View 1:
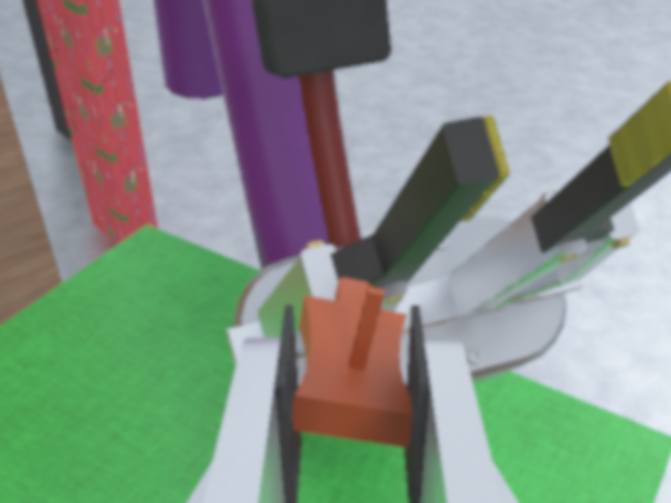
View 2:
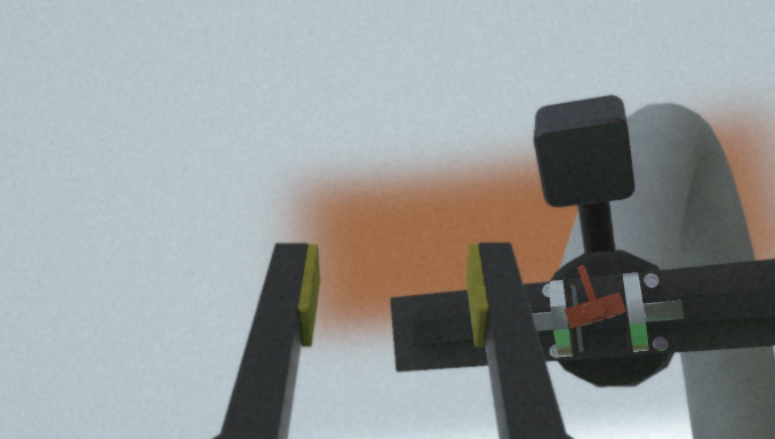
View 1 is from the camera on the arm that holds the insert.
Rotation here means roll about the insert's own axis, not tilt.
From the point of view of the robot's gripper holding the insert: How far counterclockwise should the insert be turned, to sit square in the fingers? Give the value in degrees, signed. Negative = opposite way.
12.0
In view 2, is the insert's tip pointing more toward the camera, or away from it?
toward
